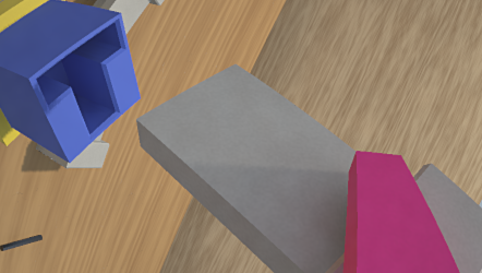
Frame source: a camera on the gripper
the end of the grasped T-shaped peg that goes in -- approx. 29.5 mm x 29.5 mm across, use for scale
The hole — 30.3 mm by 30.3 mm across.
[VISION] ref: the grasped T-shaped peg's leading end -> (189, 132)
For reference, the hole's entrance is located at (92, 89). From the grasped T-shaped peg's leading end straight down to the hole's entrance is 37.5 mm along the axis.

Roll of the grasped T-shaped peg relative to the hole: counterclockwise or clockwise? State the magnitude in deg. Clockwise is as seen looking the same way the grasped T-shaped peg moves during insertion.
Clockwise, 2°
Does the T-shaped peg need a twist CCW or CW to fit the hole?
It needs a 2° twist CCW.
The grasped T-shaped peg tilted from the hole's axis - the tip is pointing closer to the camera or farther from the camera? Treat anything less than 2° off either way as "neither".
Farther
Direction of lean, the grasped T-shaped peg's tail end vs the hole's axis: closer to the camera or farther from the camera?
Closer
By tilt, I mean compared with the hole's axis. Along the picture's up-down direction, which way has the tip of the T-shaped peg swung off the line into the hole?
Upward
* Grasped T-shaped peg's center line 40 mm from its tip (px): (309, 235)
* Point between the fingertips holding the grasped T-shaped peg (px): (343, 229)
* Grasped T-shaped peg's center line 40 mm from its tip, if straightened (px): (332, 203)
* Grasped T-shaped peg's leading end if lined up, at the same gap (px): (189, 132)
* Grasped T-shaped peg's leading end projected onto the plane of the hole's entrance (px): (92, 89)
